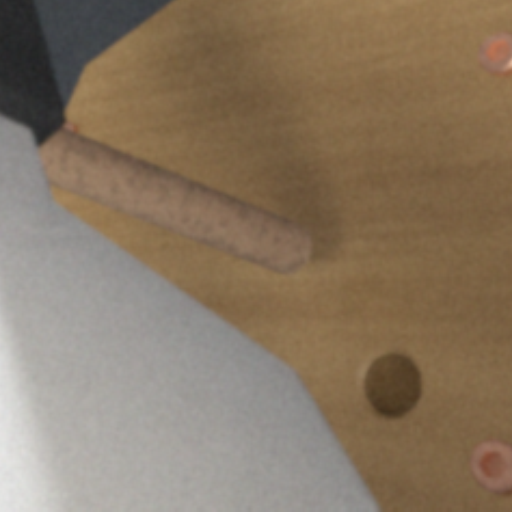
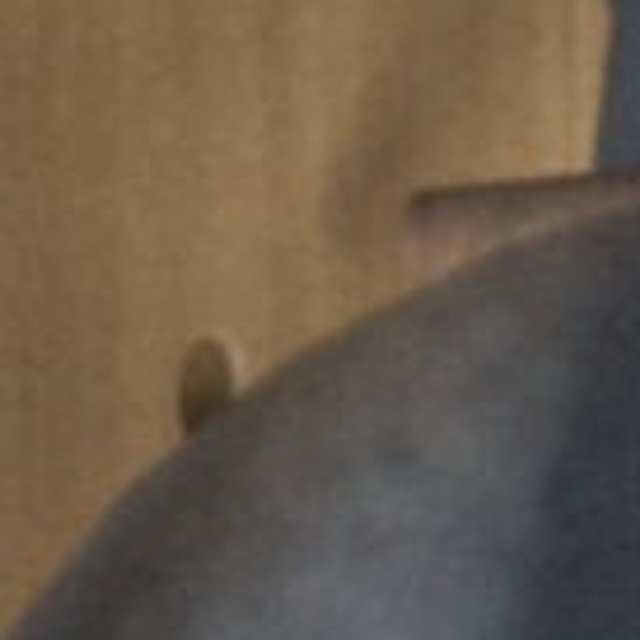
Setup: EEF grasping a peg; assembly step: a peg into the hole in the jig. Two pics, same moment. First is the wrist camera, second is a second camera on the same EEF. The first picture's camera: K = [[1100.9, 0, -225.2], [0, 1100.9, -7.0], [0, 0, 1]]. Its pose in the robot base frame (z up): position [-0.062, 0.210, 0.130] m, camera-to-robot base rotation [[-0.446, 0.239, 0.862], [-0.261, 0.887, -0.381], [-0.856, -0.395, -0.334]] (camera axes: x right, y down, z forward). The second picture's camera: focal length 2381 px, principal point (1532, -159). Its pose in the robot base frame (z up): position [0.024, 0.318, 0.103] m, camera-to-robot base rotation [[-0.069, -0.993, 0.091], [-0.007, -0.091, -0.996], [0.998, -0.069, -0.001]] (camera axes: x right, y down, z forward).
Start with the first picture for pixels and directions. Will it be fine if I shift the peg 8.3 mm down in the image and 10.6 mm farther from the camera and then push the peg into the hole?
Not yet. That move goes the wrong way. Tilt the peg's rear end 2° up in the image, pivoting on its tip. Move the peg 8.3 mm down in the image and 10.6 mm closer to the camera. Then slide it straight in.

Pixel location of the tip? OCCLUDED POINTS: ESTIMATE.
(289, 248)

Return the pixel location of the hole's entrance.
(388, 383)

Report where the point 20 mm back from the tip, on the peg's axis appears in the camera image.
(139, 188)

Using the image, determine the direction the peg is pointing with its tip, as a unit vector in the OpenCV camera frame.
[0.88, 0.36, 0.31]

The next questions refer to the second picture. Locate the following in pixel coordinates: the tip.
(425, 235)

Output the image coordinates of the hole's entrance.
(213, 392)

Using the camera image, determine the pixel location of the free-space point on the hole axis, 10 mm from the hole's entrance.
(397, 379)

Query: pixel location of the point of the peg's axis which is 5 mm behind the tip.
(508, 226)

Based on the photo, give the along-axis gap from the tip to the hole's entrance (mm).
6.3

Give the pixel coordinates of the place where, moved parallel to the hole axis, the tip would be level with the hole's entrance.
(319, 242)

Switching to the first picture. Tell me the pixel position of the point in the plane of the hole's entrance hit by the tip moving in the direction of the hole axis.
(331, 267)

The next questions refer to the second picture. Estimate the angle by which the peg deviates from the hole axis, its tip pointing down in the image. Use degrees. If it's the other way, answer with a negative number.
2
